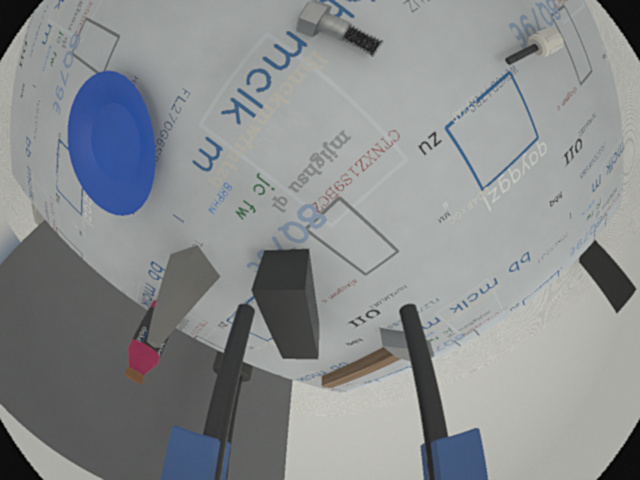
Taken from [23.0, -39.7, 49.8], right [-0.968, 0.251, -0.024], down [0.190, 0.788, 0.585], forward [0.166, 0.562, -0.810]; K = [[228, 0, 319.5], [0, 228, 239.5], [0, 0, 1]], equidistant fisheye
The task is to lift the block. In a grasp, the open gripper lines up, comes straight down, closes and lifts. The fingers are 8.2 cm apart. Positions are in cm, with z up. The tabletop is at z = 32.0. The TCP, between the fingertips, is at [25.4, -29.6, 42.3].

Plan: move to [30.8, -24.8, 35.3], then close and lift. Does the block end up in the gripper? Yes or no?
Yes
